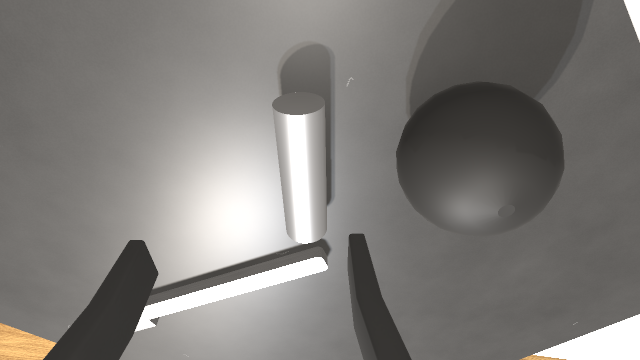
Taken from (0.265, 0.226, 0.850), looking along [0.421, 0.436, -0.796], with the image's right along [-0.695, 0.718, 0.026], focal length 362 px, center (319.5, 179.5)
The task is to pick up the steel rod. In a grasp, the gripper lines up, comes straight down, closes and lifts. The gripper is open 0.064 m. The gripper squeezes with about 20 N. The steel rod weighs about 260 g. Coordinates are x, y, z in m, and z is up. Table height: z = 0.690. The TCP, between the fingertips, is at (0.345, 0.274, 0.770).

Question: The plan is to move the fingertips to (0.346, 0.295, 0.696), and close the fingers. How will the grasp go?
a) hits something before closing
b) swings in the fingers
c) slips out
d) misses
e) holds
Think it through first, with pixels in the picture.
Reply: Open fingertips: (237, 166) and (362, 162)
Their height above the table: 0.006 m
Way in: clear.
The fingers overlap it by 0.017 m from their tips.
Width at the pads: 0.022 m
Once gripped, the pads press on it head-on.
Weight: about 260 g
Center of mass: (303, 173), 0.002 m horizontally from the middle of where it's gripped
The pads can hold that.
Answer: e

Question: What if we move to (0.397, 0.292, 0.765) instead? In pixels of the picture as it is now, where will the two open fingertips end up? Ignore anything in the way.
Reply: (132, 327) and (285, 322)

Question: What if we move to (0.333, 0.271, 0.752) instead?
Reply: (177, 197) and (361, 192)

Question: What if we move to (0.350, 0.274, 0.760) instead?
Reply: (154, 243) and (335, 238)

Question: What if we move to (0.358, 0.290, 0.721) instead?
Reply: (203, 205) and (341, 201)

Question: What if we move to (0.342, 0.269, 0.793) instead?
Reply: (107, 310) and (349, 303)

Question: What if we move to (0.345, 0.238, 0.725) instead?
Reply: (105, 123) and (272, 119)

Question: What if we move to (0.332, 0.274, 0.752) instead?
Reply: (188, 199) and (370, 194)

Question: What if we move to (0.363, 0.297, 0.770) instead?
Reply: (182, 309) and (353, 303)
